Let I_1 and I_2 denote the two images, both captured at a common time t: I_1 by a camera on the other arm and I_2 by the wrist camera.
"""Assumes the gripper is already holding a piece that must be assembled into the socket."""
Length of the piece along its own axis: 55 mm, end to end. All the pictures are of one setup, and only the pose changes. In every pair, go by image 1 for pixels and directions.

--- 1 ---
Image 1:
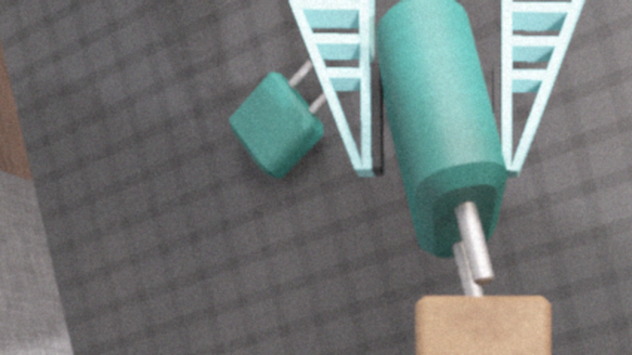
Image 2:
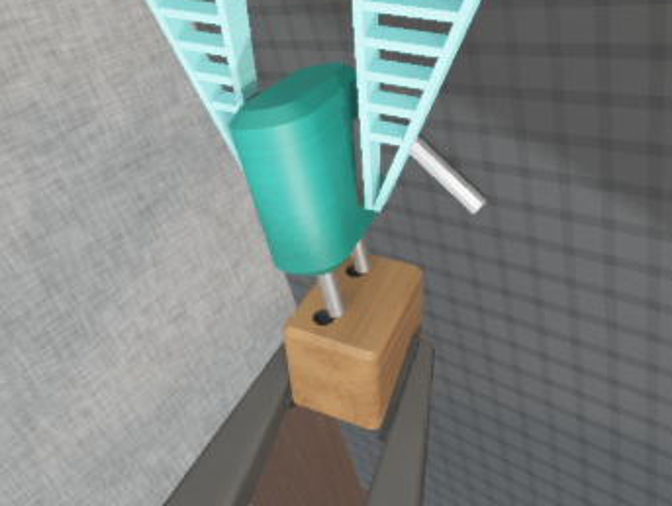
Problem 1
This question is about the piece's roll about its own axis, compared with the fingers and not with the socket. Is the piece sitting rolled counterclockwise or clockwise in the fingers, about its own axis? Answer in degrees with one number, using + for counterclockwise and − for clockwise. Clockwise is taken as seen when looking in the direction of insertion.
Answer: +4.8
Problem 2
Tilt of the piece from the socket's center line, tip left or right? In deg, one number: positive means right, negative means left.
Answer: +13.8
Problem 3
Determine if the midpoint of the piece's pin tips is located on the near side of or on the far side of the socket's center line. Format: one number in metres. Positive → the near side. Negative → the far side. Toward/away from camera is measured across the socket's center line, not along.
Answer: +0.001
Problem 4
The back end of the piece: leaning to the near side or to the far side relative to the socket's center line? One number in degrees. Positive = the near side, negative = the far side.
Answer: -4.7
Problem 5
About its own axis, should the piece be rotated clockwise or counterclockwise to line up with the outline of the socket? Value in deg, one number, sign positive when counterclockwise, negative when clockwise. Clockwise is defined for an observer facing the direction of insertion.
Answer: -5.3
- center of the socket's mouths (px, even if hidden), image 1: (463, 311)
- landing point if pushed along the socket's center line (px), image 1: (480, 310)

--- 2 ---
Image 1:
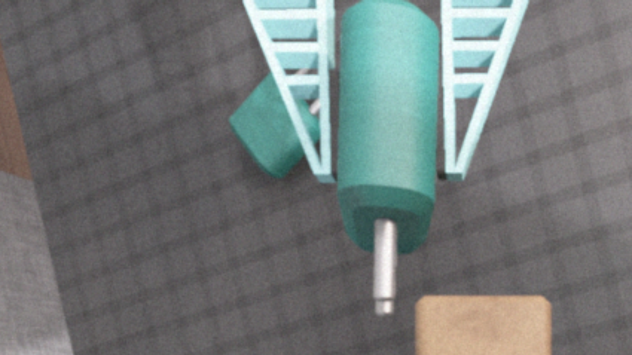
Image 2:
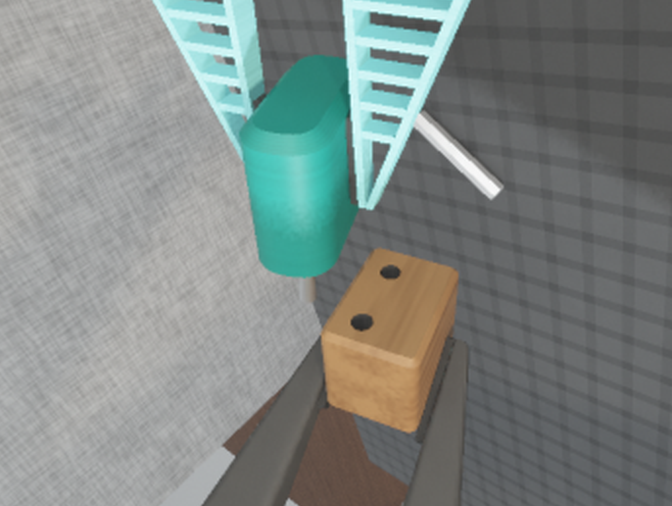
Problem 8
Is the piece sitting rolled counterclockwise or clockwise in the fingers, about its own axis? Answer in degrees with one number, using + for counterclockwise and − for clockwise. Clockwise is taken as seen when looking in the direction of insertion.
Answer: +9.3
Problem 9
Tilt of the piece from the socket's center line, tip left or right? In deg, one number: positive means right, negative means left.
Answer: -1.8
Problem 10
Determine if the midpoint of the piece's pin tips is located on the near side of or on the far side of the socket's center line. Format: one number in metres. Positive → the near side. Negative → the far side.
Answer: -0.003
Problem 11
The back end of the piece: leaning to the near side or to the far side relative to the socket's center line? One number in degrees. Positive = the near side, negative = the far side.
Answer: +1.2
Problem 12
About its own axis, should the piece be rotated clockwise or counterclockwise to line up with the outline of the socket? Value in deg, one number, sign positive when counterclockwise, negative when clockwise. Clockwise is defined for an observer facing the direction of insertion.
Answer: -9.3
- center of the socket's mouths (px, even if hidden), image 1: (463, 311)
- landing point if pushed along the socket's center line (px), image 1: (384, 312)

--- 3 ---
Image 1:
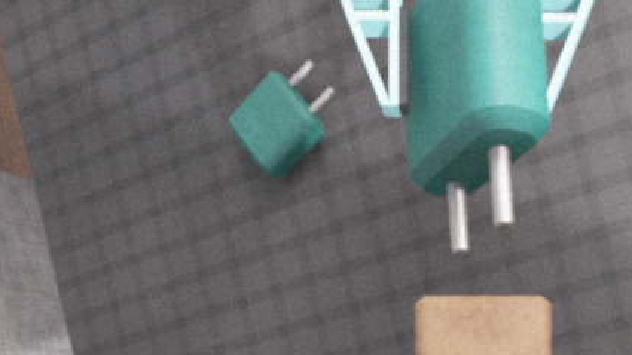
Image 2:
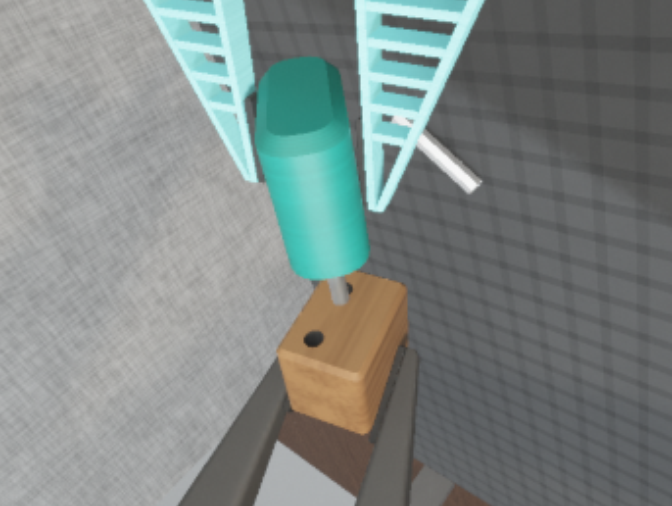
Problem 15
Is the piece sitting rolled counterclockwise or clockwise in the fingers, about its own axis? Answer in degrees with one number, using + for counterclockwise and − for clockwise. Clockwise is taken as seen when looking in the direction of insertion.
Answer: +30.5
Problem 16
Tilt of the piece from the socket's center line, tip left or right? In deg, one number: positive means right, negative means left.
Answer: +3.9
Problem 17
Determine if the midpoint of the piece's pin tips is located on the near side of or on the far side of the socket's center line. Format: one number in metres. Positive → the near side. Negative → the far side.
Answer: -0.002
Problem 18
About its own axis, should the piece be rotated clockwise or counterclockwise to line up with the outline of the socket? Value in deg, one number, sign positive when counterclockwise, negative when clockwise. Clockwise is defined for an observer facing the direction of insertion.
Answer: -30.5
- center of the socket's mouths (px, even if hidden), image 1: (463, 311)
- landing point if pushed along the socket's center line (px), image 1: (481, 313)

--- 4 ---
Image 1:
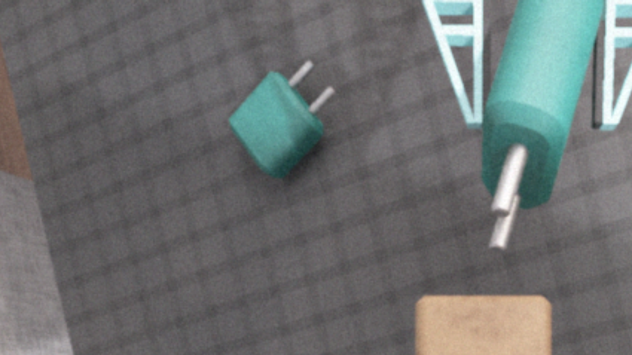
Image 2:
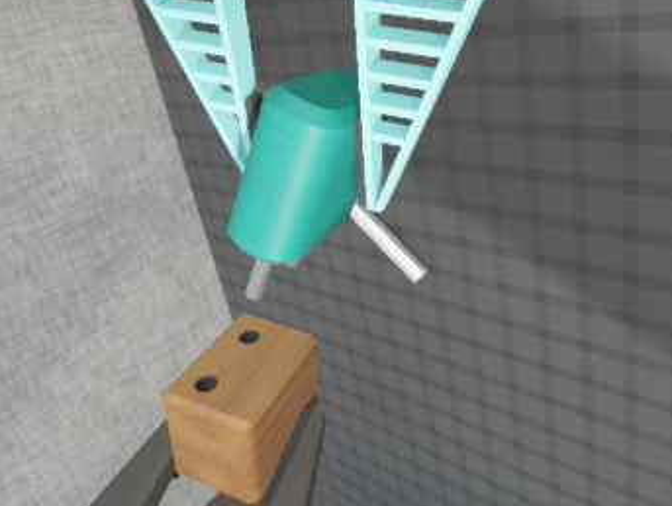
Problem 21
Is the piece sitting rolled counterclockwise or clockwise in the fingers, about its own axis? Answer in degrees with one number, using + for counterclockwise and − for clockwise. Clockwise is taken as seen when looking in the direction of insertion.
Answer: +1.1
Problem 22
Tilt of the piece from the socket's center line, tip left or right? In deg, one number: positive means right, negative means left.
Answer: -16.0
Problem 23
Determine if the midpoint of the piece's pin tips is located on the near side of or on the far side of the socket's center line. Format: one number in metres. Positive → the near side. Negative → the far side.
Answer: -0.012
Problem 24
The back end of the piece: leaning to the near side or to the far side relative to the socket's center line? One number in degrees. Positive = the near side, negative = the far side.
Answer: -7.5
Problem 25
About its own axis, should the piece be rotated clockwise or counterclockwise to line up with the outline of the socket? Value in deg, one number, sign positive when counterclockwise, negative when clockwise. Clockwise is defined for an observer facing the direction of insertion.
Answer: 0.0
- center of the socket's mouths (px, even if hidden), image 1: (463, 311)
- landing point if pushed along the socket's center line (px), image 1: (498, 320)
